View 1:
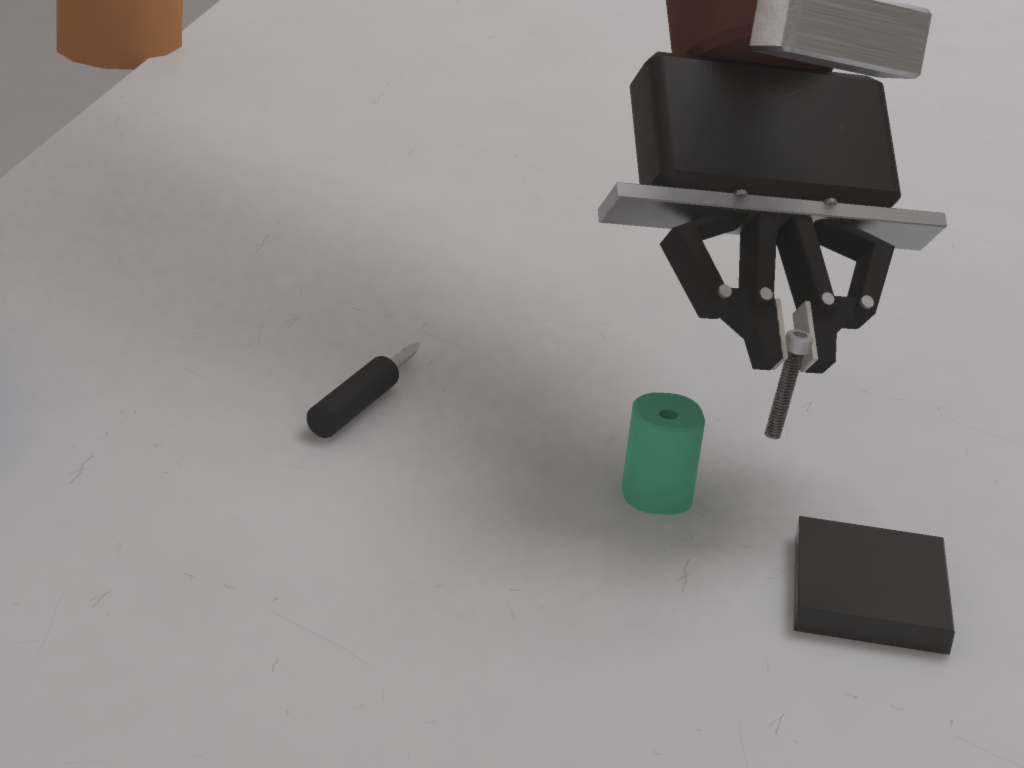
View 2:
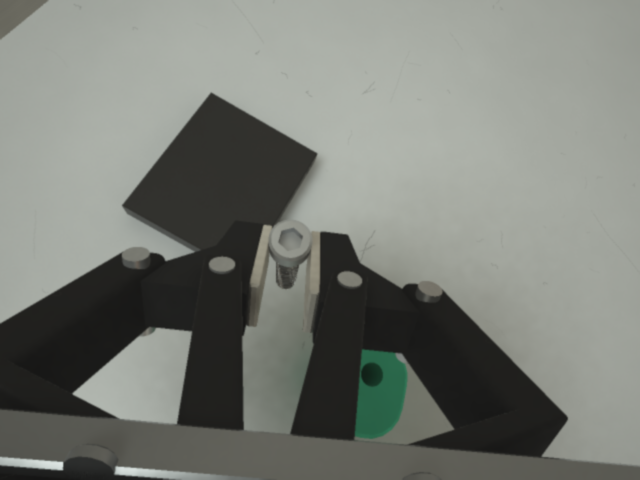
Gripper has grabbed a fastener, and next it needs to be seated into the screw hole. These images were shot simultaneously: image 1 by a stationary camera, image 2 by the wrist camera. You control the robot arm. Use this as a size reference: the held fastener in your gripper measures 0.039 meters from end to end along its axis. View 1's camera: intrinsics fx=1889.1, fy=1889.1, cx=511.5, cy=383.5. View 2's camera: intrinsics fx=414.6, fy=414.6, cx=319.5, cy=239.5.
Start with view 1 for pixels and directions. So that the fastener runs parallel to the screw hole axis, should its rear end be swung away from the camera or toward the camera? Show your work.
If it were straight, the fastener would be seen about 62° from end-on
It's seen about 65° from end-on
Its rear end leans 65 - 62 = 3° away from the camera, so its leading end points toward the camera
Answer: Toward

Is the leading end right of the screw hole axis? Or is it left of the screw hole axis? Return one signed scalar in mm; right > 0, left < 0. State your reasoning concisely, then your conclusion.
Leading end at (772, 435), screw hole at (668, 414)
Gap along the axis ≈ 3.6 mm
Pushed straight in, it lands at (770, 444)
Its miss has a component of 105.6 px right
Scale that way ≈ 2.87 px/mm
Offset = 105.6 / 2.87 = 36.8 mm
Answer: +36.8

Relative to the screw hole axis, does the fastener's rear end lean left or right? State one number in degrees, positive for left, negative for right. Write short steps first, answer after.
Leading end at (772, 435)
30 mm back along its center line: (793, 358)
If it were straight, that would be at (785, 358)
The difference has a component of 8.1 px right
At about 2.98 px/mm, that's 8.1 / 2.98 = 2.7 mm
Its rear end leans asin(2.7 / 30) = 5° that way, so its leading end points left
Answer: -5

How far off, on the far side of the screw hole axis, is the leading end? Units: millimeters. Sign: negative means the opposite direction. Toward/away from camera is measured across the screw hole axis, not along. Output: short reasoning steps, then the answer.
View 1: leading end at (772, 435), screw hole at (668, 414)
View 2: leading end at (285, 280), screw hole at (372, 374)
Let g be the gap along the axis, d the offset away from view 1's camera, and s the offset to the right in view 1
s ≈ 36.7 mm
In view 1 it looks -2.1 mm out along the axis: 0.89 g + 0.46 d - 0.01 s = -2.1
In view 2 it looks -26.5 mm across the axis (down is positive): 0.88 d - 0.47 s = -26.5
Solving: g = 3.5 mm, d = -10.5 mm
Answer: -10.5
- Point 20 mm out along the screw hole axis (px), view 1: (675, 364)
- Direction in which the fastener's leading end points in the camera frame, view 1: [-0.18, 0.88, 0.43]
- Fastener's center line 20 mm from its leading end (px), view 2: (287, 262)
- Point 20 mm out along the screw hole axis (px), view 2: (397, 374)
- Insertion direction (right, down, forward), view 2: [-0.20, 0.30, 0.93]
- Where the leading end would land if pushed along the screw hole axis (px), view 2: (284, 282)
